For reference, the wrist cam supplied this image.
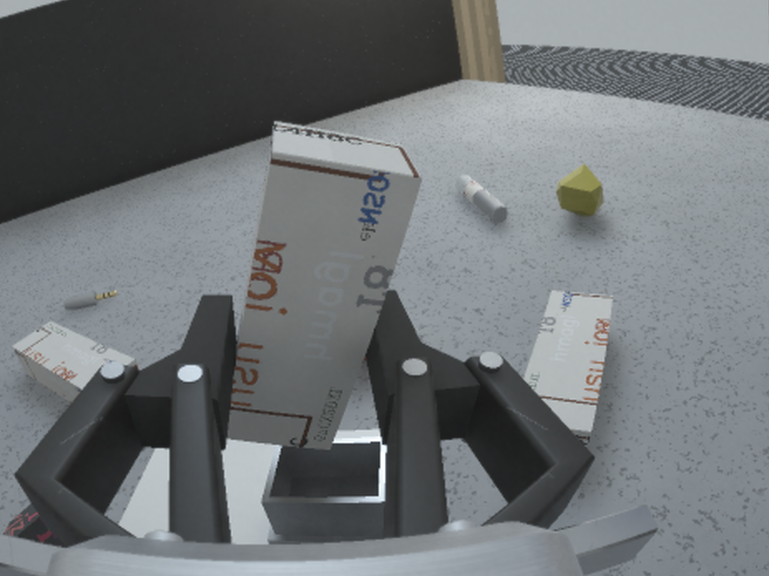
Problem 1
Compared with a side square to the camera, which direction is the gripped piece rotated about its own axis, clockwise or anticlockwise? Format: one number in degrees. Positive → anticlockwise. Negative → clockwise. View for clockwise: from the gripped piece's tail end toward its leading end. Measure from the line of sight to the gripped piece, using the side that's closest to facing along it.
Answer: 10
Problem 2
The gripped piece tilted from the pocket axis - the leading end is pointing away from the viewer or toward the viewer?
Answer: Away
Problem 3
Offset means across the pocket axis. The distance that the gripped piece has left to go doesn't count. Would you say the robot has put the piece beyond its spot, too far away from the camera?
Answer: Yes
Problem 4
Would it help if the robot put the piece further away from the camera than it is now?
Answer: No
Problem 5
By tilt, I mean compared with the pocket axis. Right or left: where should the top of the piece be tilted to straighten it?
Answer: left
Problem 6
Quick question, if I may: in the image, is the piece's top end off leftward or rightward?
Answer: It is off 20° rightward.
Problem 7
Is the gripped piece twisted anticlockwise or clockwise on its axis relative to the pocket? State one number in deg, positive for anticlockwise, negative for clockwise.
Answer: 10
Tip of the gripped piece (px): [277, 419]
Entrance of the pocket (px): [326, 469]
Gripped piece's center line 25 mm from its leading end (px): [294, 353]
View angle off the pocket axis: 40 deg
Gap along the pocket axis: 15 mm
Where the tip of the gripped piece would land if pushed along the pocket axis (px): [288, 455]
